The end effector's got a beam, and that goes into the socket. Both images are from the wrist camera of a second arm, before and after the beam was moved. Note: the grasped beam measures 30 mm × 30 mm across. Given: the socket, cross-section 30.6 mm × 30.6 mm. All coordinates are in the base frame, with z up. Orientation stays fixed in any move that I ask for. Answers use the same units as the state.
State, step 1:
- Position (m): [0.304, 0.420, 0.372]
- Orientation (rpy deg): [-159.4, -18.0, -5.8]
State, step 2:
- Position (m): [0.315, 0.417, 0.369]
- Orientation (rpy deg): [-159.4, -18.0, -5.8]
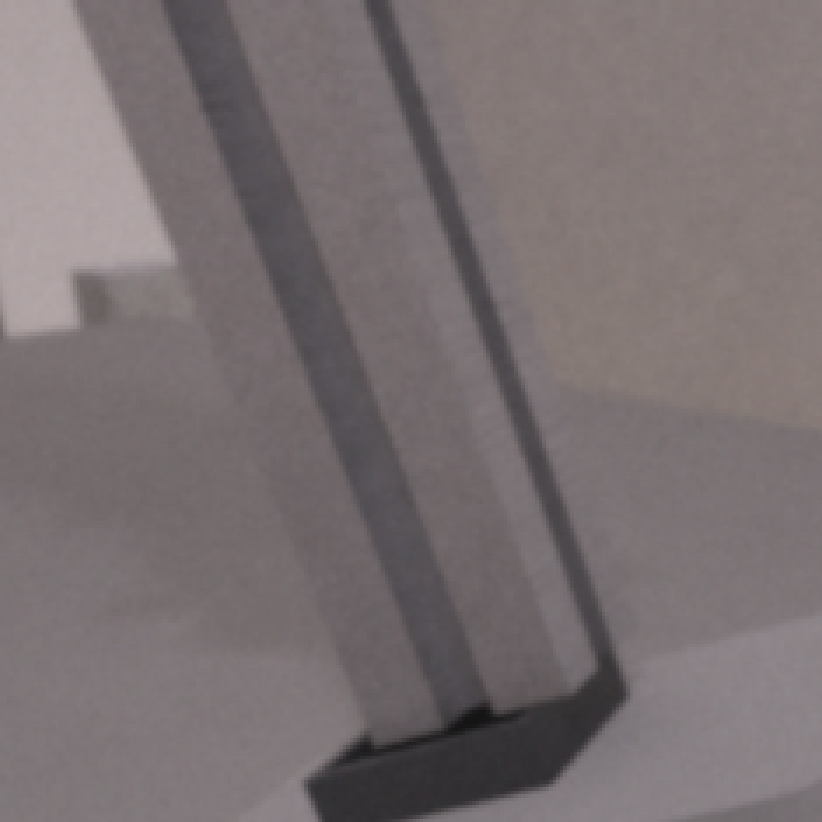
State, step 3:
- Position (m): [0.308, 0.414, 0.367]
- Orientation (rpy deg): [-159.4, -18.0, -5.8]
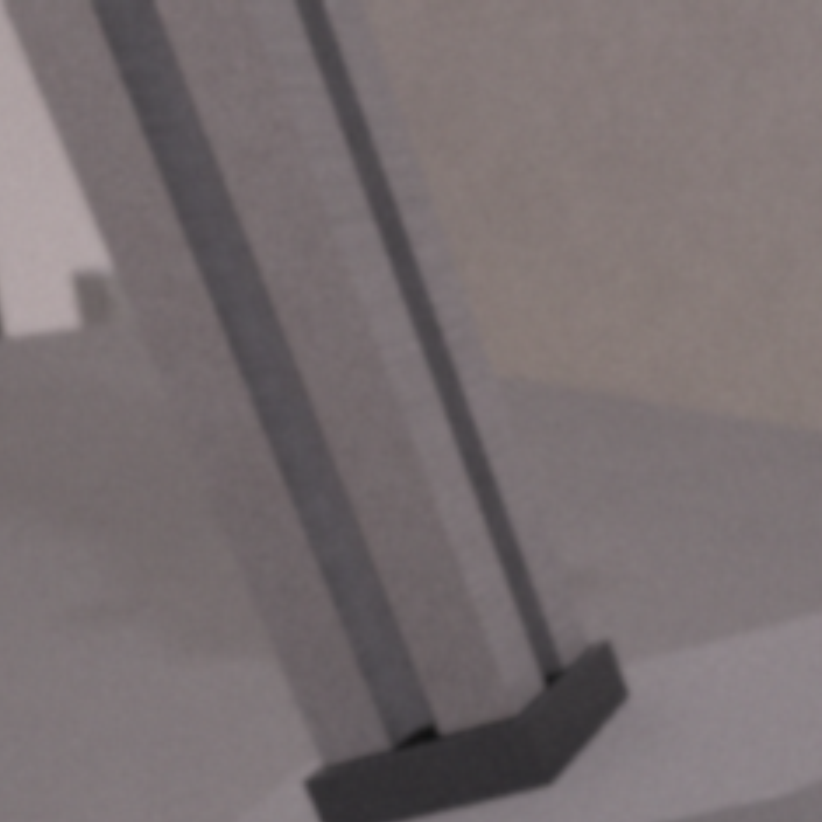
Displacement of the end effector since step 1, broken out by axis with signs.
[0.004, -0.006, -0.005]
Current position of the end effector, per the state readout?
[0.308, 0.414, 0.367]
